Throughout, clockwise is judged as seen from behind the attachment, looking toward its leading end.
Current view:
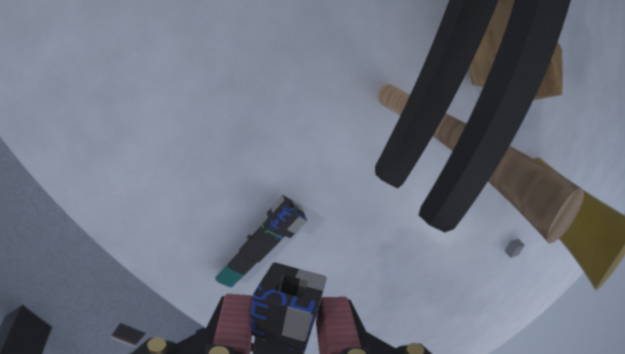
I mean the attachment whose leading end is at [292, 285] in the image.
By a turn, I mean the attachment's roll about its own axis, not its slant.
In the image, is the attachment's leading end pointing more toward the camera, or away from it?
Toward
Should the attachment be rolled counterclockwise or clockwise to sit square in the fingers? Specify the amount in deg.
Clockwise, 18°
